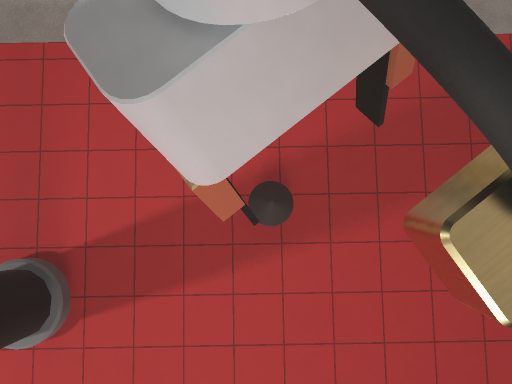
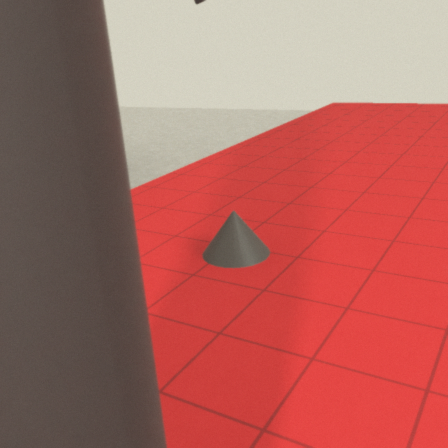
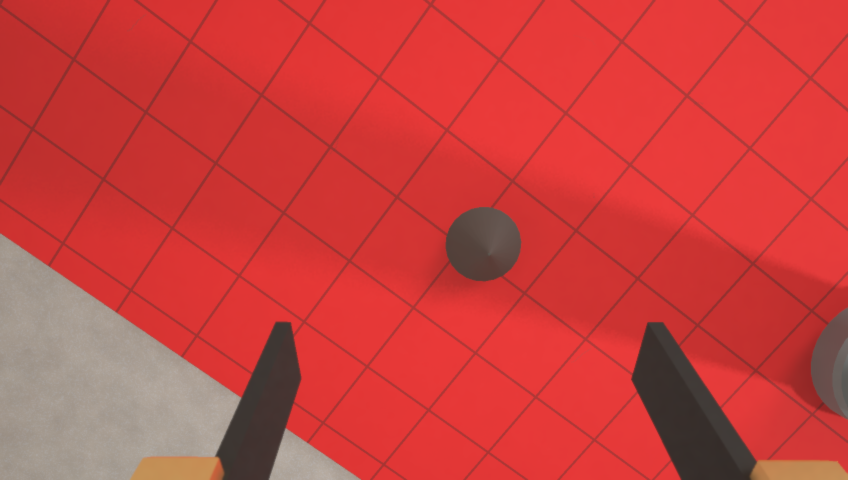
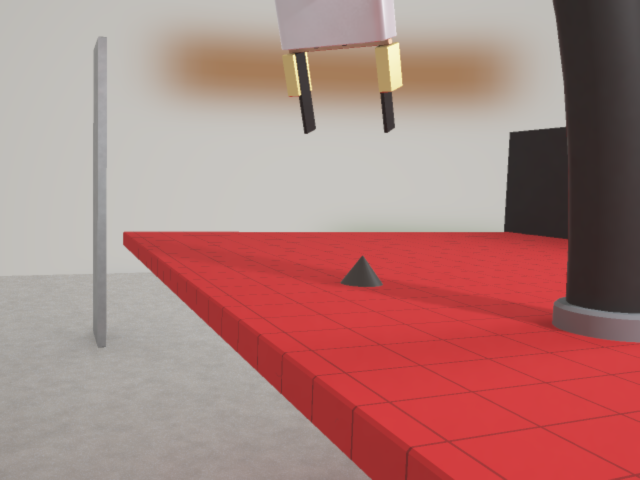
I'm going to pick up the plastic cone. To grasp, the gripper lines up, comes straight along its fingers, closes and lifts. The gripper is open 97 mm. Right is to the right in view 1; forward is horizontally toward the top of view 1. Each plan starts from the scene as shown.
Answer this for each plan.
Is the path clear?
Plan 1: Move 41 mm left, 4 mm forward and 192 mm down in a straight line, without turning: No
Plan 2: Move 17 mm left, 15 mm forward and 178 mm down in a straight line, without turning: No
